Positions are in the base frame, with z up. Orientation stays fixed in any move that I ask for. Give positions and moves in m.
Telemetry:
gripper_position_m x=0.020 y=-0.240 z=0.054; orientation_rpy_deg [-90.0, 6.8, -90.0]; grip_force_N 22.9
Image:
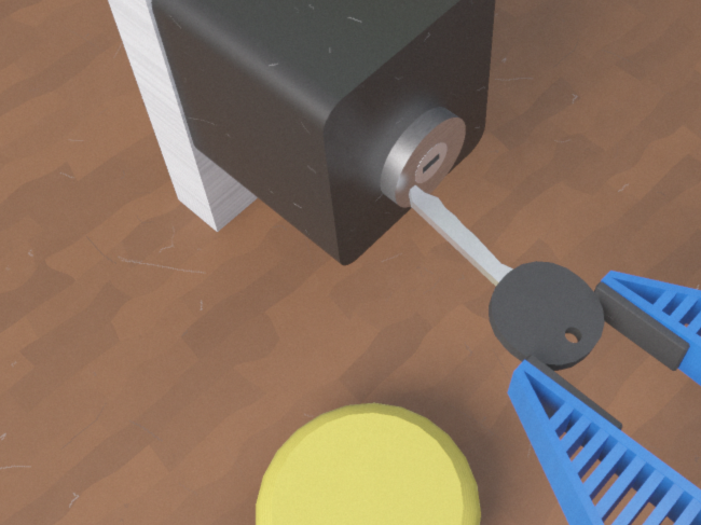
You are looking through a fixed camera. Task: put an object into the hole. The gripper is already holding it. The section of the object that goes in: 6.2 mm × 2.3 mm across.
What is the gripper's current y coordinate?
-0.240
